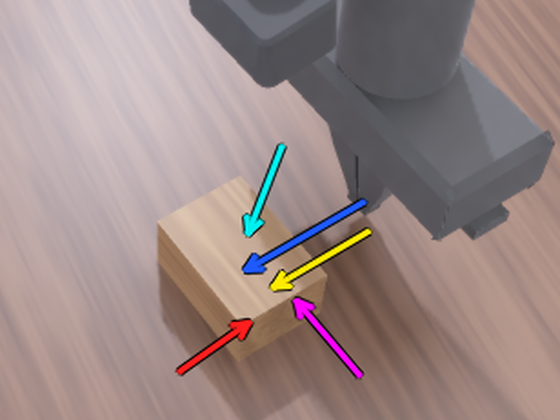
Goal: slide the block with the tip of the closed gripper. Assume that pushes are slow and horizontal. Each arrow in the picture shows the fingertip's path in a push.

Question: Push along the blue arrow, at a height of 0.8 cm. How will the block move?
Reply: It slides along with almost no turn.
